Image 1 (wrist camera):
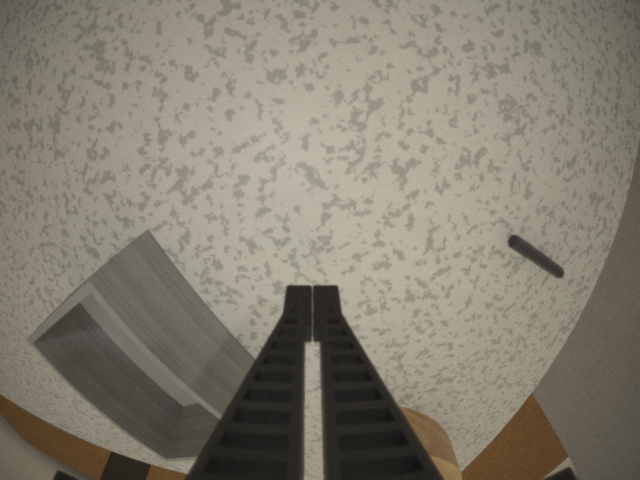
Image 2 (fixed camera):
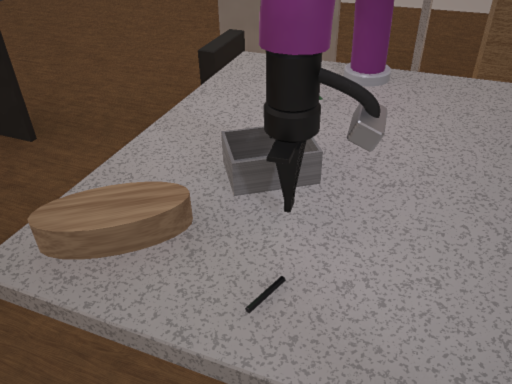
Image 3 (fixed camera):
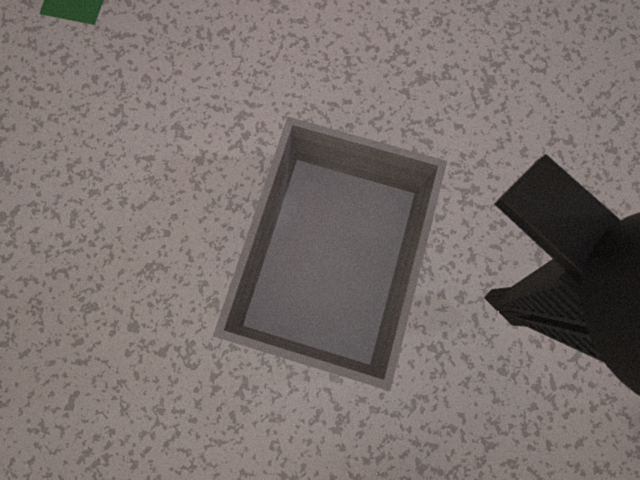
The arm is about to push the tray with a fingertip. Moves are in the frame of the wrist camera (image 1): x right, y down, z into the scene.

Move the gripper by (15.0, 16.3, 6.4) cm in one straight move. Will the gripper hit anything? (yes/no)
no

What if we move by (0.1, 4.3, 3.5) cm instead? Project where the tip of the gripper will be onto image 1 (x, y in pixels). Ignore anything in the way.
(316, 354)

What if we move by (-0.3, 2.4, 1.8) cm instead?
(307, 333)
